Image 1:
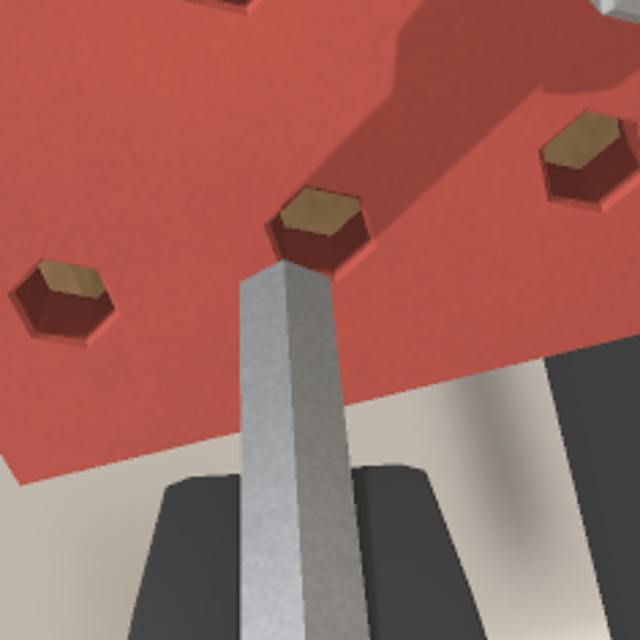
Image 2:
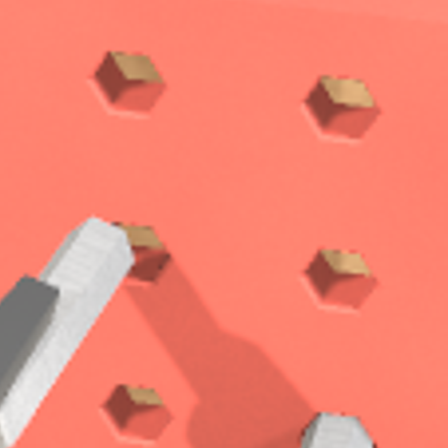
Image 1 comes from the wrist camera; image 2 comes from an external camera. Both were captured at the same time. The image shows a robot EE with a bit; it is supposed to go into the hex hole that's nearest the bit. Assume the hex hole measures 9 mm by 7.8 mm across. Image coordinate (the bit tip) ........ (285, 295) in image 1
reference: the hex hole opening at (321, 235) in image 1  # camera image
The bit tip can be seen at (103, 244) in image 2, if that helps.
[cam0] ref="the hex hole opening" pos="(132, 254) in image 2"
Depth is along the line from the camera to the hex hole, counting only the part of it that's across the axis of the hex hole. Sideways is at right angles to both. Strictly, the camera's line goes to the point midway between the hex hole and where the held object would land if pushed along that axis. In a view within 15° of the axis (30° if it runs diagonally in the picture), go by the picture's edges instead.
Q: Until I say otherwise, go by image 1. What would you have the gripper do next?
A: Swing the bit's rear end 6° toward the viewer, pivoting on its leading end. Roll it 14° anticlockwise, as seen from its rear end. Shift the bit 3.2 mm to the right and 3.3 mm toward the viewer. Then slide it straight in.
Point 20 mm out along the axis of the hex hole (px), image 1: (331, 378)
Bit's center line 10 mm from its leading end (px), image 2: (71, 291)
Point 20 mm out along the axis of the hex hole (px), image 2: (88, 354)
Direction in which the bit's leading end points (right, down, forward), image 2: [0.34, -0.44, 0.83]
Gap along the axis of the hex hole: 4.2 mm
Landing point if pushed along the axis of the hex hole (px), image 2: (112, 224)
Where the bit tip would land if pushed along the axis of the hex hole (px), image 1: (285, 269)
